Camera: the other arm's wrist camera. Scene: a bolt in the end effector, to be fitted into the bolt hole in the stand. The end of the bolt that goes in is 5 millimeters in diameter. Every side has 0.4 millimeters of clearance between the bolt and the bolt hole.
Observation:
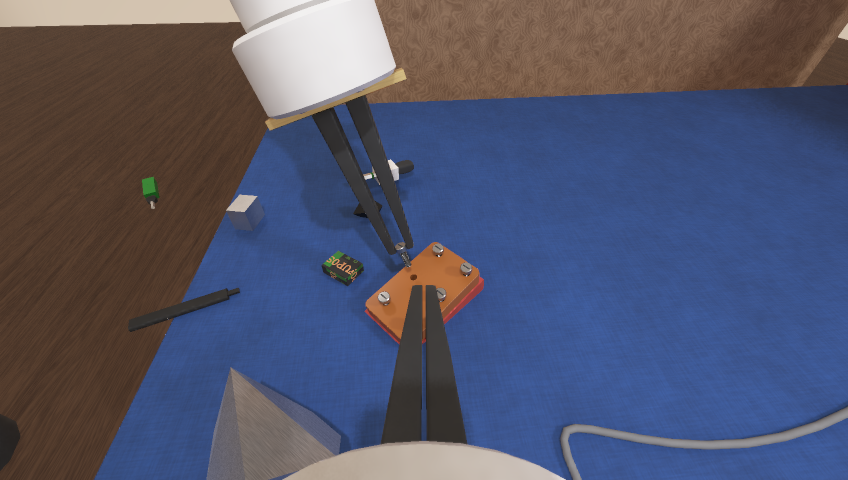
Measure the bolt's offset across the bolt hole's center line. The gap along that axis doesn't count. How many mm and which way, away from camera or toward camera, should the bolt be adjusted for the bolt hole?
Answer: 4 mm toward the camera.
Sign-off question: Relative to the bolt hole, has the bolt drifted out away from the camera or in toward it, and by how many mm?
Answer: Out away from the camera, 4 mm
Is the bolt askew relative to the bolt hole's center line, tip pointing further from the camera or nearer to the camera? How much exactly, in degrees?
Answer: Nearer, 19 deg
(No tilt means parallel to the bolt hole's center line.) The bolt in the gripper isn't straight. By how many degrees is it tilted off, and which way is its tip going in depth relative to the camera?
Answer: 19°, tip toward the camera
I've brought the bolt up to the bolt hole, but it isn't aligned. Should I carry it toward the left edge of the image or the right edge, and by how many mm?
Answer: The right edge, 1 mm
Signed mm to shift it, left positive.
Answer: -1 mm
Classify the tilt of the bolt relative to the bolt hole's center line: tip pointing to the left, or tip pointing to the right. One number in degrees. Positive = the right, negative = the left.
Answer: 7
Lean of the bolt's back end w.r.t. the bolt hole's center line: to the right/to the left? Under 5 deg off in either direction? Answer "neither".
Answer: Left
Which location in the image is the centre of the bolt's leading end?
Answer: (408, 265)
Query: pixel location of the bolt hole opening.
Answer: (413, 277)
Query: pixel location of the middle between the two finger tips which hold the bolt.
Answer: (401, 249)
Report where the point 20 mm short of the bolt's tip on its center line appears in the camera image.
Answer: (400, 245)
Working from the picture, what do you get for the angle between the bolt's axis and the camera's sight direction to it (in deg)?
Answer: 56 deg
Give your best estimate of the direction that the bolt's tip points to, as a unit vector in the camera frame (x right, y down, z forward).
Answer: [0.31, 0.80, 0.51]
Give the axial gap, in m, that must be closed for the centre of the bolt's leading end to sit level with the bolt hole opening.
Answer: 0.012 m
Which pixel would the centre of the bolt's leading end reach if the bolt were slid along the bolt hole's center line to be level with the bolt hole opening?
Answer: (411, 274)
